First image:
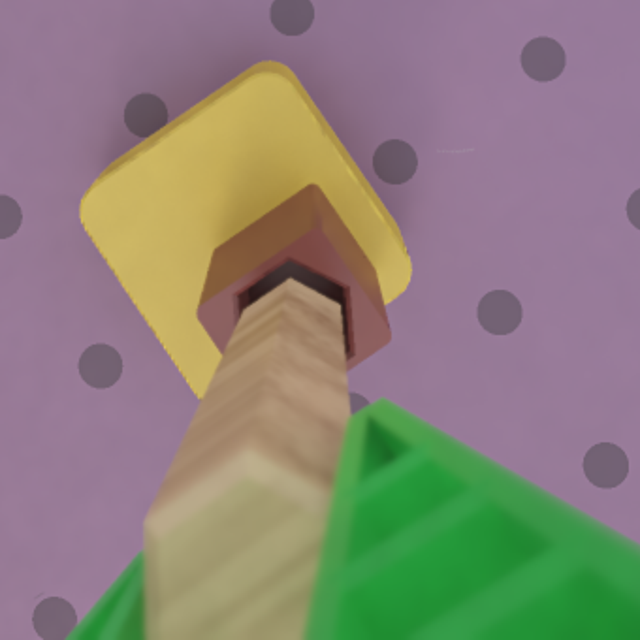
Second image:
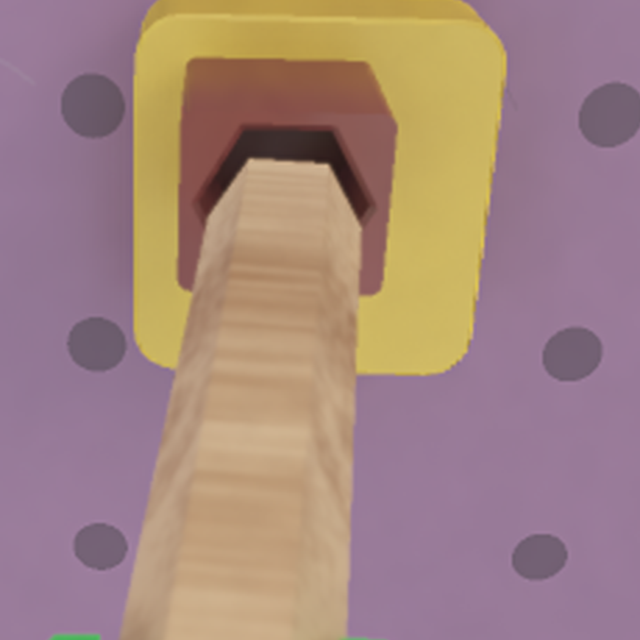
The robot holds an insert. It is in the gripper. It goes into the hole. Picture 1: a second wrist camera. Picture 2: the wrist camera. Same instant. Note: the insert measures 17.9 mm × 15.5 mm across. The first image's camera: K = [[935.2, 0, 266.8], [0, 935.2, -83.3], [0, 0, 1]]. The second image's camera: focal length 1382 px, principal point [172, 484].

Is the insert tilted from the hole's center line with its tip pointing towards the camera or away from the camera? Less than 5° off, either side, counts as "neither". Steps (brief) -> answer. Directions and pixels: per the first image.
Tip at [294, 335]
50 mm back along its center line: [279, 429]
If it were straight, that would be at [292, 530]
The difference has a component of 95.7 px towards the camera
At about 9.37 px/mm, that's 95.7 / 9.37 = 10.2 mm
Its back end leans asin(10.2 / 50) = 12° that way, so its tip points away from the camera
Answer: Away
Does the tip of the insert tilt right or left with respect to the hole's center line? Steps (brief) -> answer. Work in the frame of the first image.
Tip at [294, 335]
50 mm back along its center line: [279, 429]
If it were straight, that would be at [292, 530]
The difference has a component of 14.2 px left
At about 9.23 px/mm, that's 14.2 / 9.23 = 1.5 mm
Its back end leans asin(1.5 / 50) = 2° that way, so its tip points right
Answer: Right
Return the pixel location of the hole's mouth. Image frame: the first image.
[293, 324]
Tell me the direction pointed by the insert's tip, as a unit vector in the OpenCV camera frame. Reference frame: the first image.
[0.06, 0.23, 0.97]
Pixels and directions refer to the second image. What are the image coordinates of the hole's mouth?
[284, 206]
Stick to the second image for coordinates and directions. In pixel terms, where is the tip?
[285, 217]
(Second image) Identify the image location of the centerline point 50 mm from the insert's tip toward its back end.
[251, 485]
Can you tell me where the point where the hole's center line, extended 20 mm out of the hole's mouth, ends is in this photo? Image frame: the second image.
[292, 262]
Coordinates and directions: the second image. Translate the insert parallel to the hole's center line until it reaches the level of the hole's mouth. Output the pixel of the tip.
[283, 206]
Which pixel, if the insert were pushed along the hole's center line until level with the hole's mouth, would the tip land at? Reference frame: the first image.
[294, 324]
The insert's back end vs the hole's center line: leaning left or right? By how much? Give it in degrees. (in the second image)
Left, 7°
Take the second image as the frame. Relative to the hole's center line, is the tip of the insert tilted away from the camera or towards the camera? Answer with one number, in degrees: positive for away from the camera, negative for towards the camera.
-10
